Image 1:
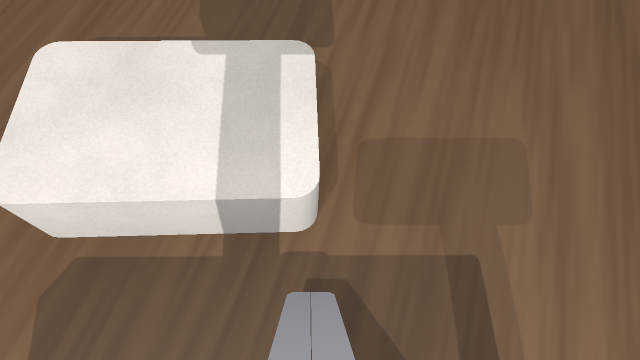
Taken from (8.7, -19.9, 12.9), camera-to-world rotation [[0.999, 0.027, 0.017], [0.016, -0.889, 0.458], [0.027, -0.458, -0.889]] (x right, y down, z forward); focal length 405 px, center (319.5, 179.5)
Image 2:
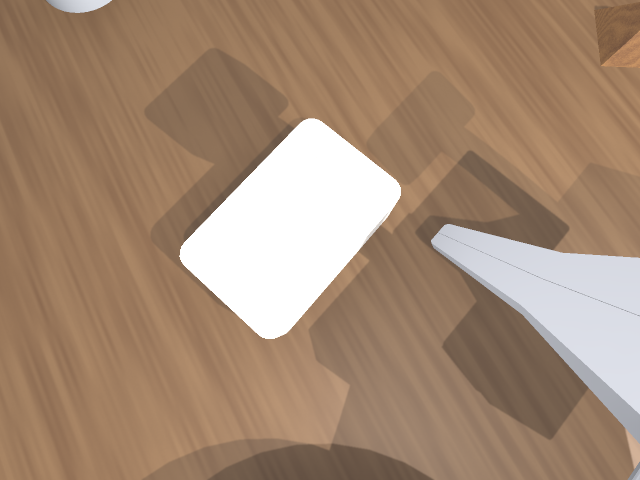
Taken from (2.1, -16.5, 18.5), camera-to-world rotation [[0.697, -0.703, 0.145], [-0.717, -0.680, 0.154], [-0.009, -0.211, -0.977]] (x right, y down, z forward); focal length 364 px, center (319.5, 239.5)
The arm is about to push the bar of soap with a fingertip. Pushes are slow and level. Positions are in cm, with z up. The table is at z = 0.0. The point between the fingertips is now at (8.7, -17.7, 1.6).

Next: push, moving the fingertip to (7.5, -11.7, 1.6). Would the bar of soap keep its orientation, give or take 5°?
No

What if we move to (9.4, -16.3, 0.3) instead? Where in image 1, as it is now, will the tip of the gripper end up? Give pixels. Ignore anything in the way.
(333, 260)

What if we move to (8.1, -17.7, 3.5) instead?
(284, 279)

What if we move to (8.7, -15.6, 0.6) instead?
(312, 235)

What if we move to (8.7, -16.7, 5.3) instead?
(313, 208)
